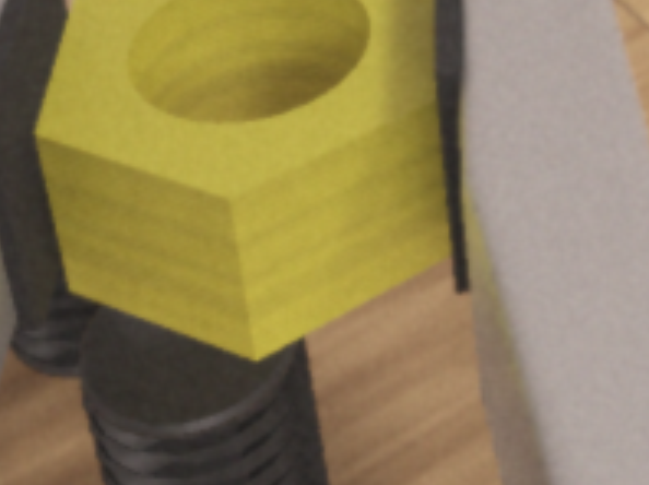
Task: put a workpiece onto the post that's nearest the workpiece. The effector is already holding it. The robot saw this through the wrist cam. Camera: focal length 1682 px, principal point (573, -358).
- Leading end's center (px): (273, 195)
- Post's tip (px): (188, 333)
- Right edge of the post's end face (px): (291, 305)
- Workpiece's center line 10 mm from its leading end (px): (256, 83)
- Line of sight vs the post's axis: 41.2 degrees
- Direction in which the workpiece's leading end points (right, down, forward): [0.04, 0.90, 0.42]
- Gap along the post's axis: 8 mm
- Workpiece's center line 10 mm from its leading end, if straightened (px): (255, 89)
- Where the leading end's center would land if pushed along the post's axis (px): (285, 271)
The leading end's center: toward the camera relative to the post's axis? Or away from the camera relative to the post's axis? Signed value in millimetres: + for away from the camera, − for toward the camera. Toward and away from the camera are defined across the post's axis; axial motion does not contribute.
3
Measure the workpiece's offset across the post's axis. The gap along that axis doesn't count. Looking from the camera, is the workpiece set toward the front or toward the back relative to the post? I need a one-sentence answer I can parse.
It is set toward the back.
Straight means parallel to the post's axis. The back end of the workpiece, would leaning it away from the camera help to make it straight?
No
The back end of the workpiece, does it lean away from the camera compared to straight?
Yes
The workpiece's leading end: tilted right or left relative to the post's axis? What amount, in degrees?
Left, 0.7 degrees
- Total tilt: 3.4 degrees
